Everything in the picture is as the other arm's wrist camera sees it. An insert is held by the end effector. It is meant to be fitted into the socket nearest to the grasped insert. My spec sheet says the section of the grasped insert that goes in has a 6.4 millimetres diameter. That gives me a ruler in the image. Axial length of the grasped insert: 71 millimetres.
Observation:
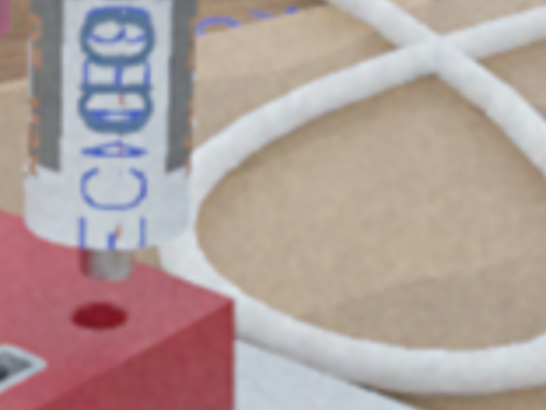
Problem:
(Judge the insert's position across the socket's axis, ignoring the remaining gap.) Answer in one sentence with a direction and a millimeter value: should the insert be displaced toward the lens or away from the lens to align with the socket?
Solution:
It should be displaced 2 mm away from the lens.
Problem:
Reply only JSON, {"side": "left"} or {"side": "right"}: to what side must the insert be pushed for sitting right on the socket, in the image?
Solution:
{"side": "left"}
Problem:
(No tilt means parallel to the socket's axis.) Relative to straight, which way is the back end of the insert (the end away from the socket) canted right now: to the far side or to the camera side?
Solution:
Far side
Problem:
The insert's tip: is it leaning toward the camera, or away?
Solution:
toward
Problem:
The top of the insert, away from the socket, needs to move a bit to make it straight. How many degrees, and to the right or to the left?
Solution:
2° to the left
